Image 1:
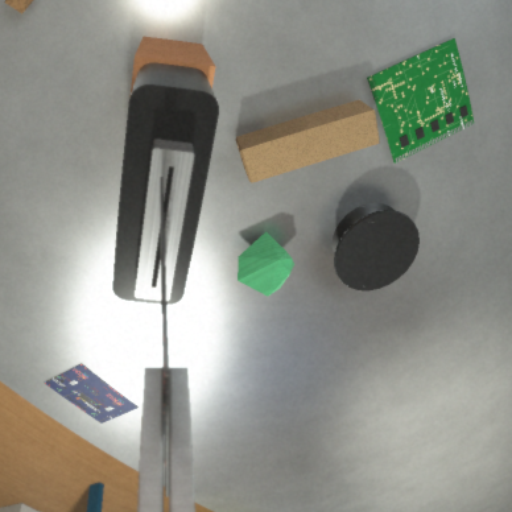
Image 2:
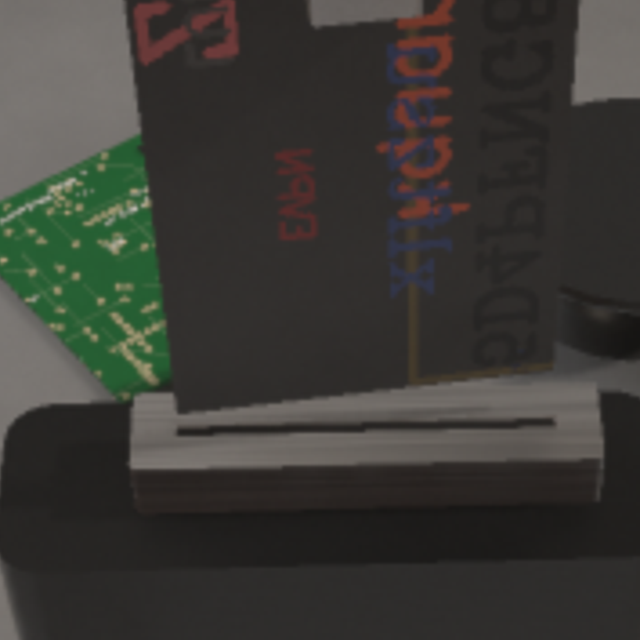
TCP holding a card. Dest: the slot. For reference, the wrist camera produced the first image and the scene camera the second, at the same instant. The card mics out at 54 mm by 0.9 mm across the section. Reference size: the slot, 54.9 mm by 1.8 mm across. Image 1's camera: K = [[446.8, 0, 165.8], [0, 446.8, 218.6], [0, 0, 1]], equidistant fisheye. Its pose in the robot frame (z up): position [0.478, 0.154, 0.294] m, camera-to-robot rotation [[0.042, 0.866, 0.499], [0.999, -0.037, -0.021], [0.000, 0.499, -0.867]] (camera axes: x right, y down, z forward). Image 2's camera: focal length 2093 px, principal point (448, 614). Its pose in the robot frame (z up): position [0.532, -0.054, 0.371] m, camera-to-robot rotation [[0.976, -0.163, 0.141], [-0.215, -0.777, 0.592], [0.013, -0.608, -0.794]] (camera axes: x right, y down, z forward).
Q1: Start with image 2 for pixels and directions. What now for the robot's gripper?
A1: Twist the card 7° clockwise, as seen from its rear end. Then slide it straight in.
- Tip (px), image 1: (161, 242)
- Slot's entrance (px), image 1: (161, 232)
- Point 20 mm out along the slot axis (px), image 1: (161, 262)
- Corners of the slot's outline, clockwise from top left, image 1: (168, 168), (173, 169), (155, 286), (151, 286)
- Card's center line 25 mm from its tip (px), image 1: (162, 284)
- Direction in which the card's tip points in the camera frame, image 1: [-0.02, -0.50, 0.87]
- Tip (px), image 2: (366, 391)
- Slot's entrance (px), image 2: (367, 425)
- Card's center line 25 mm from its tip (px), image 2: (363, 257)
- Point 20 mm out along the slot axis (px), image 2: (364, 326)
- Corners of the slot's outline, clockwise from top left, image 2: (180, 425), (551, 416), (552, 425), (180, 434)
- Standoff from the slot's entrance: 7 mm
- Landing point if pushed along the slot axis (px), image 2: (367, 425)
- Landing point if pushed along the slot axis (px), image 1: (161, 232)
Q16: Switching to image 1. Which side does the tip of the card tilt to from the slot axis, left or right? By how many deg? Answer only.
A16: 1° left
